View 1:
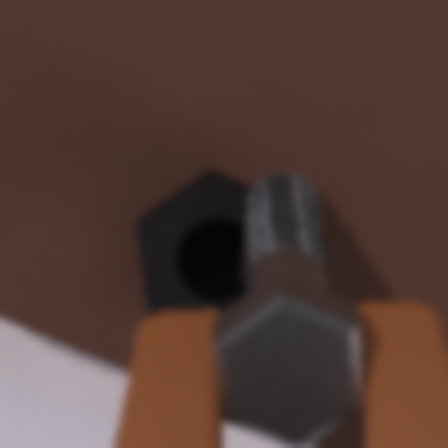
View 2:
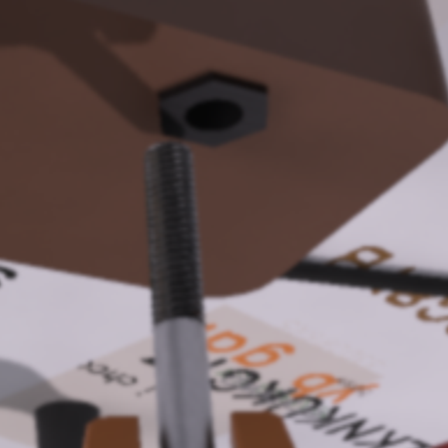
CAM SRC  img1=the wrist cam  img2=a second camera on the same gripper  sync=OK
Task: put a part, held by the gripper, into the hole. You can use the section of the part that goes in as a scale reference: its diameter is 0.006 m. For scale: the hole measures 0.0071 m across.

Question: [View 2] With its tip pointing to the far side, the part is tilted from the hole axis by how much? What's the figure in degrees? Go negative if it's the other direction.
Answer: 1

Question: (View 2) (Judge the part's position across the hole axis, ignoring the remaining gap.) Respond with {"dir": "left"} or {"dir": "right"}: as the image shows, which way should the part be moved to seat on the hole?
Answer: {"dir": "right"}

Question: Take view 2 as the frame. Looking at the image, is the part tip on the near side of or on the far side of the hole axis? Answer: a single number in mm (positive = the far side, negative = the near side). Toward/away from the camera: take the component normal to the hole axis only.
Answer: 4.3

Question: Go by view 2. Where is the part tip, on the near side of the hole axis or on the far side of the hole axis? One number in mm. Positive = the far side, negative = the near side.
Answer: 4.3
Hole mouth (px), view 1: (219, 260)
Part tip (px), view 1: (283, 206)
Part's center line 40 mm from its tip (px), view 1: (289, 363)
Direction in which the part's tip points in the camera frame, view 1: [-0.06, -0.24, 0.97]
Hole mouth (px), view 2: (213, 115)
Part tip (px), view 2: (167, 153)
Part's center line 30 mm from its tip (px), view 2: (184, 402)
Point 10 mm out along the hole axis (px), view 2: (221, 191)
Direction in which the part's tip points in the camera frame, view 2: [-0.05, -0.74, 0.67]
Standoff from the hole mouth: 2.0 mm
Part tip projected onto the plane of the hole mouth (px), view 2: (167, 138)
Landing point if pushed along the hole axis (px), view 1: (283, 200)
